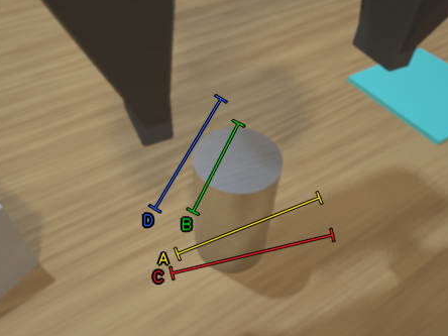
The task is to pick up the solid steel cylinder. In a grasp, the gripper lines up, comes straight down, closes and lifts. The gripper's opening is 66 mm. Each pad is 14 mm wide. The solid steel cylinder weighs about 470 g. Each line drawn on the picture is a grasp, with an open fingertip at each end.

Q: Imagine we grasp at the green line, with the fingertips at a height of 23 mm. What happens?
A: A finger hits the solid steel cylinder on the way in.
